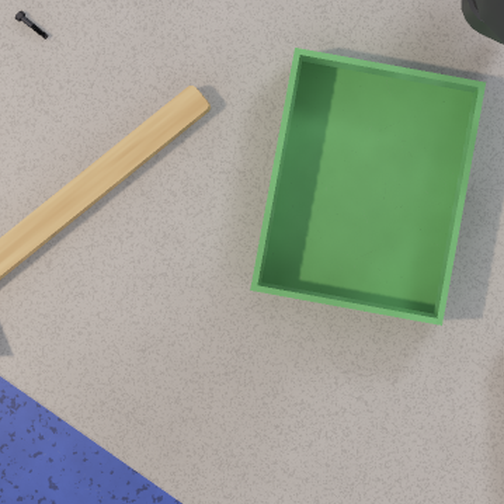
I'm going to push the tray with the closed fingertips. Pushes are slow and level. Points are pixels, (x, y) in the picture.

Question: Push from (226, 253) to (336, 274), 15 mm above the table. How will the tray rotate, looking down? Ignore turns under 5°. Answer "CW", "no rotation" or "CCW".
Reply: CCW
